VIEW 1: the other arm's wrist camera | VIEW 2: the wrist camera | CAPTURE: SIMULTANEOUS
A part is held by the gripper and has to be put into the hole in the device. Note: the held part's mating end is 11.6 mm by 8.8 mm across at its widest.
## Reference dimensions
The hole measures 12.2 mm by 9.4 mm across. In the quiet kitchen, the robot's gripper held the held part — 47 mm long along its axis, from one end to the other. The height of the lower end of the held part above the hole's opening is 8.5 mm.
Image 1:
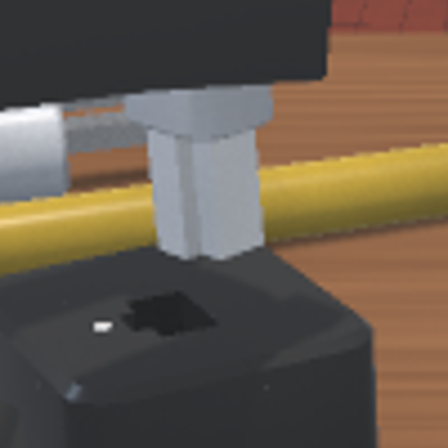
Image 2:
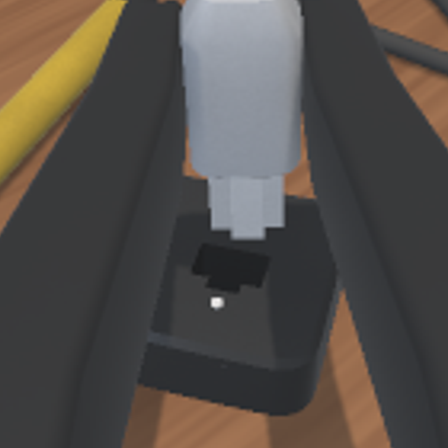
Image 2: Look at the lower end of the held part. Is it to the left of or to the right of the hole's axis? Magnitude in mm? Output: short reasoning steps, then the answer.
Bottom at (247, 214), hole at (230, 265)
Gap along the axis ≈ 8.5 mm
Pushed straight in, it lands at (247, 246)
Its miss has a component of 16.5 px right
Scale that way ≈ 5.9 px/mm
Offset = 16.5 / 5.9 = 2.8 mm
Answer: 2.8 mm right

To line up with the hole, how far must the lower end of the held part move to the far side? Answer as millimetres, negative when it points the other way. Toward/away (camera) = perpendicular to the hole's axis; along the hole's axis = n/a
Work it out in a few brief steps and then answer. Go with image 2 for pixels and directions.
Image 2: bottom at (247, 214), hole at (230, 265)
Image 1: bottom at (210, 242), hole at (172, 313)
Let g be the gap along the axis, d the offset away from image 2's camera, and s the offset to the right in image 2
s ≈ 2.8 mm
In image 2 it looks 8.5 mm out along the axis: 0.63 g + 0.78 d - 0.01 s = 8.5
In image 1 it looks 7.9 mm out along the axis: 0.93 g + 0.22 d - 0.3 s = 7.9
Solving: g = 8.4 mm, d = 4.1 mm
Answer: -4.1

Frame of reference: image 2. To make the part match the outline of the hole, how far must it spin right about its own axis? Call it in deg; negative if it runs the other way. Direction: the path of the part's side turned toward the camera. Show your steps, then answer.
Across its bottom, its midline runs from (211, 215) to (282, 212)
Matched to the hole, that would run from (213, 207) to (281, 220)
So it's rolled about 16° right
Answer: -16
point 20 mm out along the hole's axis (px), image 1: (161, 151)
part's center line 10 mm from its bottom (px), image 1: (203, 161)
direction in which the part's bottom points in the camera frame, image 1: [0.06, 0.95, 0.31]
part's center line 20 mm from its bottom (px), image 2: (244, 128)
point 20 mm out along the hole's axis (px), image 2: (229, 184)
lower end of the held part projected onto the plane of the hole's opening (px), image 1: (214, 309)
